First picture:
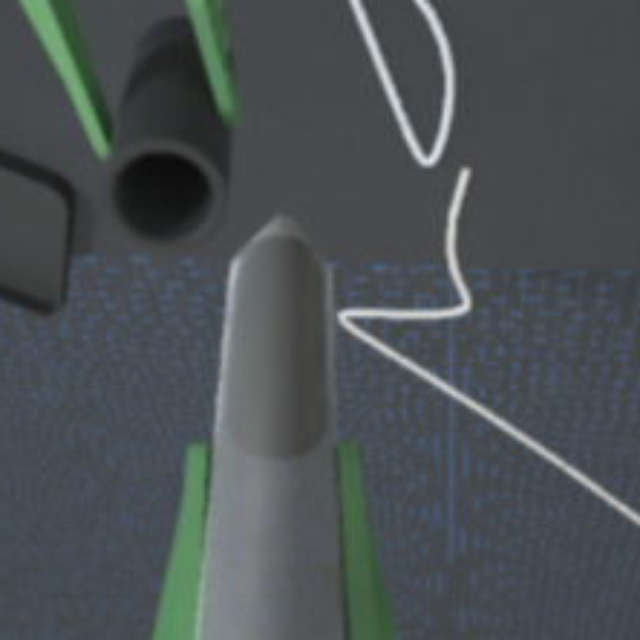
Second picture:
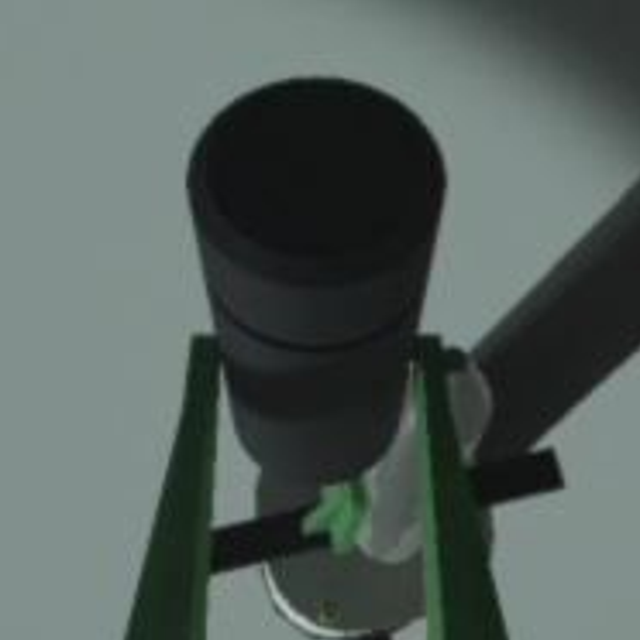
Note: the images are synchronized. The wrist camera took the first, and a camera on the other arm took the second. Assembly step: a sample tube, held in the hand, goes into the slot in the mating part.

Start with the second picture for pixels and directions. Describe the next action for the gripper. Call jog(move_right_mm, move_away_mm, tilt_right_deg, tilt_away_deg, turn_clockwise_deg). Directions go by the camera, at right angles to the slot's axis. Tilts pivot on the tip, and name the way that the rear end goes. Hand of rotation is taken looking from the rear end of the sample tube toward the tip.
jog(-18.1, -12.1, 2, 0, 0)
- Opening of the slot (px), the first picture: (164, 199)
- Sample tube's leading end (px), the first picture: (282, 225)
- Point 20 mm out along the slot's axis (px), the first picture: (155, 264)
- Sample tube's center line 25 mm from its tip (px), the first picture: (279, 314)
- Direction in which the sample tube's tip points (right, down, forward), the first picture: [0.05, -0.75, 0.65]
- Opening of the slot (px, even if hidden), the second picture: (316, 406)
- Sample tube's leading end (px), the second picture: (453, 359)
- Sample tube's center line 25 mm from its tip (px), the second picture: (429, 421)
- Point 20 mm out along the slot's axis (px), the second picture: (316, 456)
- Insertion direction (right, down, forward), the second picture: [0.00, -0.46, -0.89]
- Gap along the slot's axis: 3.5 mm
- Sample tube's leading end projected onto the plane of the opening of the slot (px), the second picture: (456, 349)
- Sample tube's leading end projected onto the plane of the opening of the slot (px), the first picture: (282, 215)
